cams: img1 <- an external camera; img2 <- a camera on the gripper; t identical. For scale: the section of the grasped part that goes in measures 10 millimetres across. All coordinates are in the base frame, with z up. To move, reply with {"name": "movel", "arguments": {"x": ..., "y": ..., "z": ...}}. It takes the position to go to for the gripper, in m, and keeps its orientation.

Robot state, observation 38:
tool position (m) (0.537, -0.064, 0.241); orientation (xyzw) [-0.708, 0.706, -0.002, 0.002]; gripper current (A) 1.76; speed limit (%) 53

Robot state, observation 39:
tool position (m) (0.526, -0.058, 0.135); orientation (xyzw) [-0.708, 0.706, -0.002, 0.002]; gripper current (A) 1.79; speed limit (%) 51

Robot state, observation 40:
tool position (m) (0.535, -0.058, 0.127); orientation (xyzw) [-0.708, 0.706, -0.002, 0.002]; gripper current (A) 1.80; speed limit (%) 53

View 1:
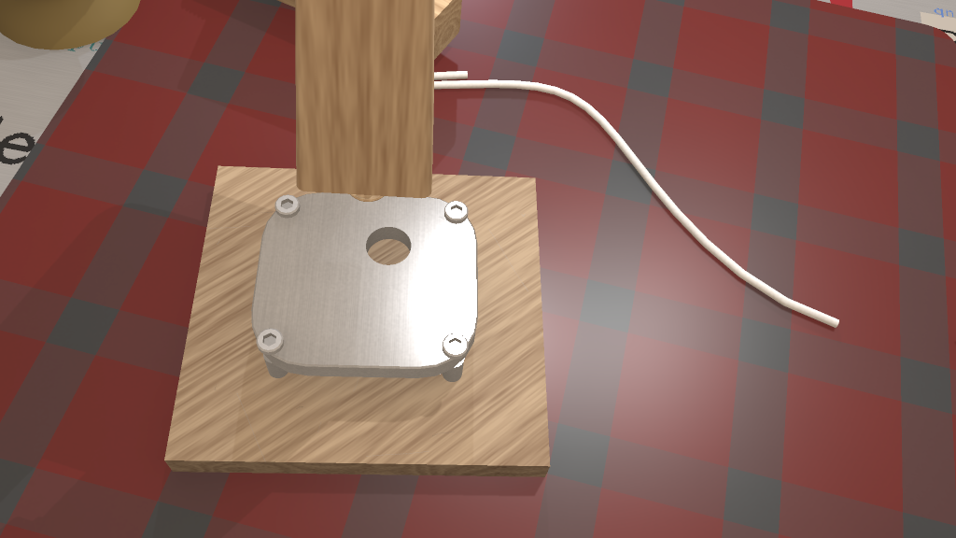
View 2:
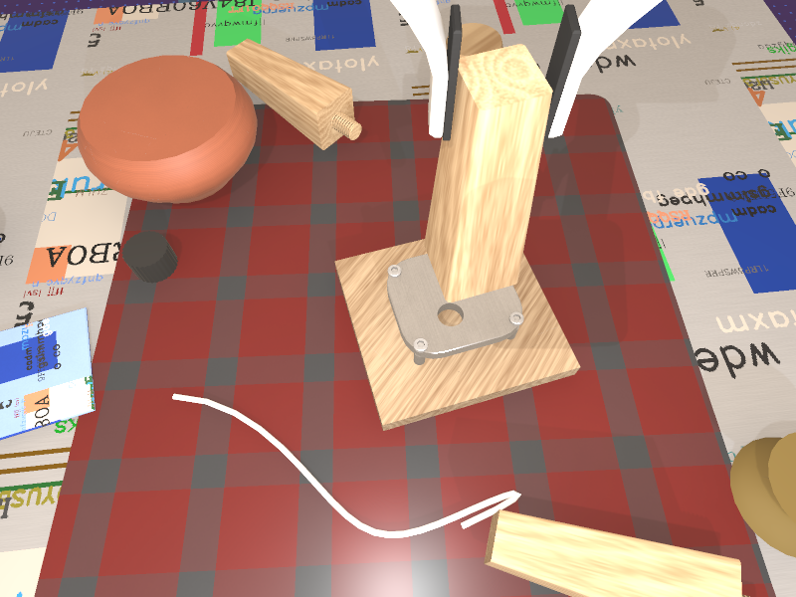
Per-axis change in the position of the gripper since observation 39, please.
(0.009, 0.000, -0.008)
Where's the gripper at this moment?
(0.535, -0.058, 0.127)
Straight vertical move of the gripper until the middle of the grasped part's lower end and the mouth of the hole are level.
{"name": "movel", "arguments": {"x": 0.535, "y": -0.058, "z": 0.102}}
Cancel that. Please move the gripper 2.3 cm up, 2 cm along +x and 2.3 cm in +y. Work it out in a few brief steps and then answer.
Now at (0.535, -0.058, 0.127)
Move by (0.020, 0.023, 0.023)
x: 0.535 + 0.020 = 0.555
y: -0.058 + 0.023 = -0.035
z: 0.127 + 0.023 = 0.150
=> {"name": "movel", "arguments": {"x": 0.555, "y": -0.035, "z": 0.150}}
